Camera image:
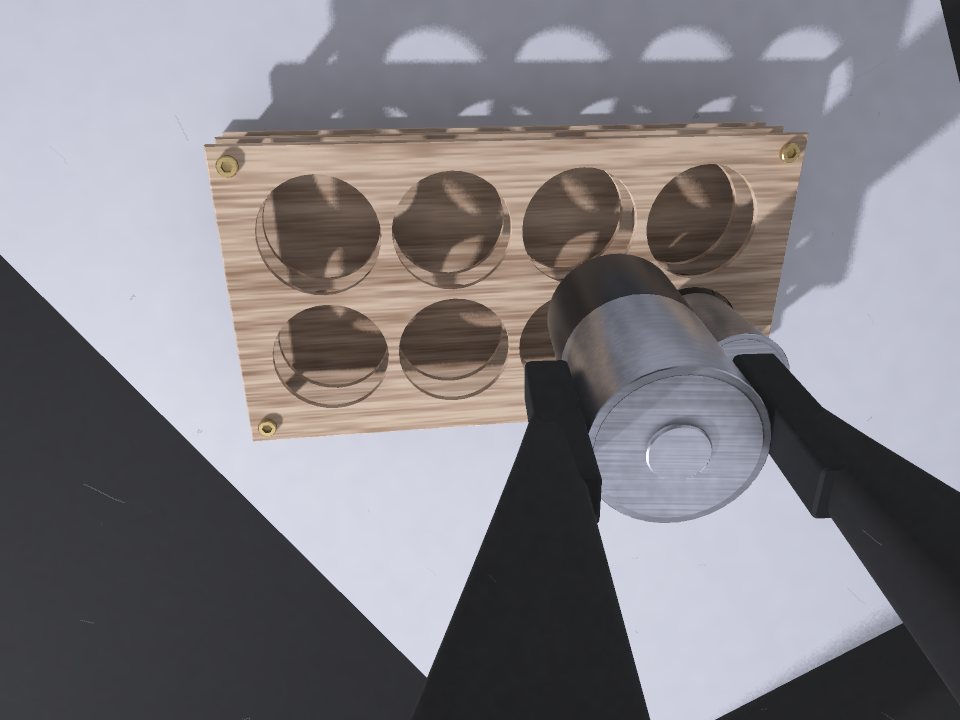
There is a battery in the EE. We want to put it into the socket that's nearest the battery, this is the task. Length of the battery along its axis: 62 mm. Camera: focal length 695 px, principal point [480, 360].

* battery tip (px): [612, 315]
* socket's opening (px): [580, 227]
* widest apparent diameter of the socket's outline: 121 px
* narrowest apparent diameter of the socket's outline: 109 px
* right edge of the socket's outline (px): [636, 225]
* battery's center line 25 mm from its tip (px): [633, 359]
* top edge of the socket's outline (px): [584, 167]
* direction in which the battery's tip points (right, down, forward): [-0.02, -0.44, 0.90]
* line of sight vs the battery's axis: 25°
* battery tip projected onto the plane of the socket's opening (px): [570, 264]
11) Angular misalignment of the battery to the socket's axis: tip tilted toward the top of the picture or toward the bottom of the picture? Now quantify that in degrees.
up, 1°
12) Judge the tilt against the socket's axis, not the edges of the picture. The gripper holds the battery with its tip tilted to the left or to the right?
The tip is tilted to the right.
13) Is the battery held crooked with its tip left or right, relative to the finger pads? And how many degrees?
0°
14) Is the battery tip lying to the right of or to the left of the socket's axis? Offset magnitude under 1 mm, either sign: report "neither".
left
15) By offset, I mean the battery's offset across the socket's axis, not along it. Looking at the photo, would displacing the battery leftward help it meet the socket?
No
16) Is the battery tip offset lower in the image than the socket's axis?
yes
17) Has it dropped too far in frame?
Yes
